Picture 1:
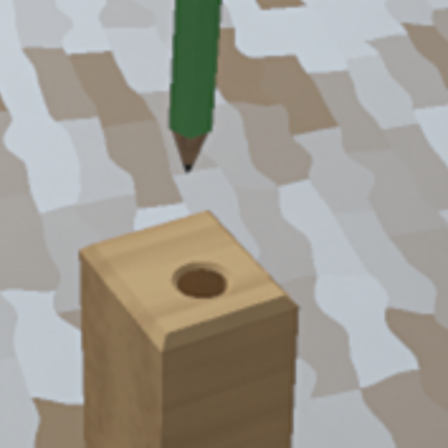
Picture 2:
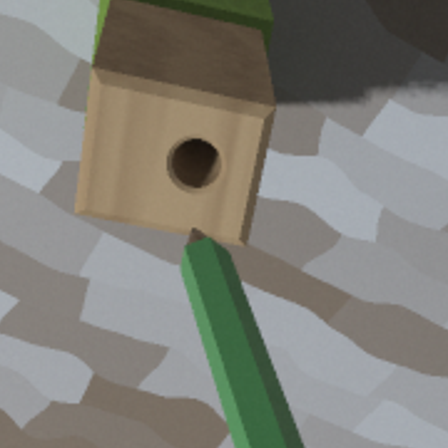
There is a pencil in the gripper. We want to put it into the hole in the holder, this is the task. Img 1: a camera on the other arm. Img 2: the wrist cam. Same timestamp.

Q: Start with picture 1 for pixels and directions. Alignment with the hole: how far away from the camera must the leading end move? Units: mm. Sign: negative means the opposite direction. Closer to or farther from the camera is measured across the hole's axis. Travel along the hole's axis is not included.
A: +1.5
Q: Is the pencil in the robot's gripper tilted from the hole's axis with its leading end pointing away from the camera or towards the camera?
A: away
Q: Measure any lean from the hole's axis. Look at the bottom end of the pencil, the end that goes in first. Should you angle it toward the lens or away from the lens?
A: toward
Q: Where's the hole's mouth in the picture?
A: (202, 279)
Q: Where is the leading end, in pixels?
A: (187, 172)
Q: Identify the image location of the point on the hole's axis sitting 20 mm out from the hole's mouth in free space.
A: (204, 181)
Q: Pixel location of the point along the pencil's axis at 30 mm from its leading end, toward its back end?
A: (196, 25)
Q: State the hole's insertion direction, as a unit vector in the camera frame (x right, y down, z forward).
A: [-0.04, 0.85, 0.53]
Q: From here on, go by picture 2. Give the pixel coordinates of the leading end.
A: (194, 230)
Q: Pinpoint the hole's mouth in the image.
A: (196, 165)
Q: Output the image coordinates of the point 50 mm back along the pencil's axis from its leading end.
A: (252, 398)
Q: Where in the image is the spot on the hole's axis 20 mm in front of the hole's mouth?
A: (196, 205)
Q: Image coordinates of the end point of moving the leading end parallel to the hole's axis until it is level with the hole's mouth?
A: (194, 182)
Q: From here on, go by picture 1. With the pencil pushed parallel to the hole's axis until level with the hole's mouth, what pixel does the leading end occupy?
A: (186, 285)
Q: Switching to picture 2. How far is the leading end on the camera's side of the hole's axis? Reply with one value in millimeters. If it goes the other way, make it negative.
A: -3.0
